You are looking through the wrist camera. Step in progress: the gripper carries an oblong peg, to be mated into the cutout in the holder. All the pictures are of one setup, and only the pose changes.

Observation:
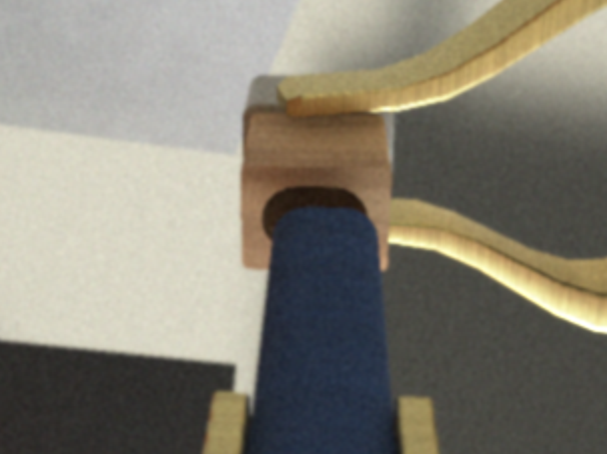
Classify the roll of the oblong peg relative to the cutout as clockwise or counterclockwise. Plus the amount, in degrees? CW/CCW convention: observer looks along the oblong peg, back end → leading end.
0 degrees
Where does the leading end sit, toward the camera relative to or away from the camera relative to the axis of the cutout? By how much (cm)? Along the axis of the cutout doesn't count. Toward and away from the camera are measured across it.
Away, 0.16 cm
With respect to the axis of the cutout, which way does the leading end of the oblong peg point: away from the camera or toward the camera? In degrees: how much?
0 degrees
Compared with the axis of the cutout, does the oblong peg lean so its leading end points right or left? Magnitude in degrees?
0 degrees

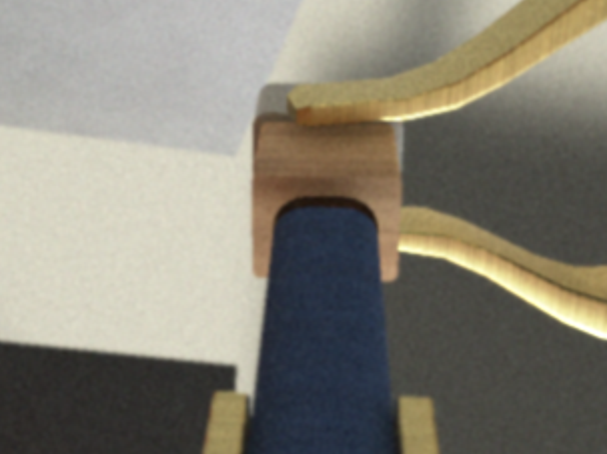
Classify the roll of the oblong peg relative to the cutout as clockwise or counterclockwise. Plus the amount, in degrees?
0 degrees
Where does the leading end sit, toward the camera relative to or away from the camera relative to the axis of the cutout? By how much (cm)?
0.00 cm
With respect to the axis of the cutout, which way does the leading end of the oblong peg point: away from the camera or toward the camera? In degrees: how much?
0 degrees
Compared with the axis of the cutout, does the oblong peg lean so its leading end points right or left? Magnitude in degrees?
0 degrees

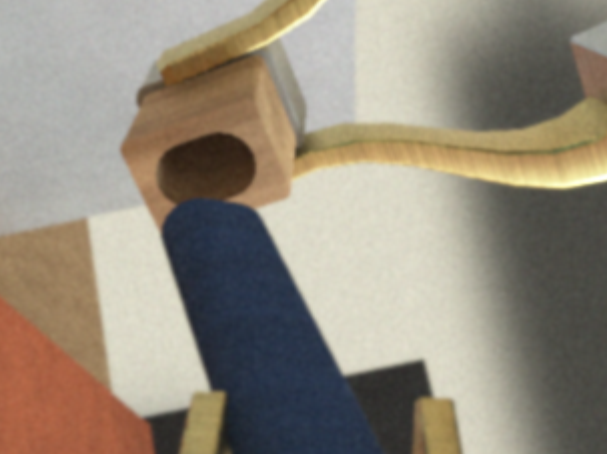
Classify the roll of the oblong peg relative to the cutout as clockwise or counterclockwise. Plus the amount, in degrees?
Clockwise, 37 degrees
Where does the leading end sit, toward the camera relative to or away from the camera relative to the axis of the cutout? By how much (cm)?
Away, 0.41 cm
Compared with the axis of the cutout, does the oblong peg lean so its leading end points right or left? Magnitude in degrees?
Left, 17 degrees

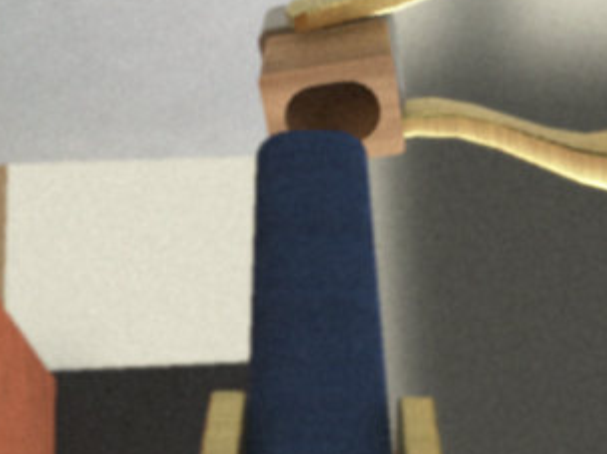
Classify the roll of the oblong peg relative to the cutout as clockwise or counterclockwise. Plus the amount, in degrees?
Clockwise, 10 degrees
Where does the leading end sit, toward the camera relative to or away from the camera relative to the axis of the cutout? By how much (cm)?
Toward, 0.40 cm
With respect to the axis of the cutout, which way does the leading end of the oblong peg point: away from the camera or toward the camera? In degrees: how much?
Toward, 18 degrees
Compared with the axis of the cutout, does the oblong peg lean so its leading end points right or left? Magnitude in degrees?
Left, 2 degrees
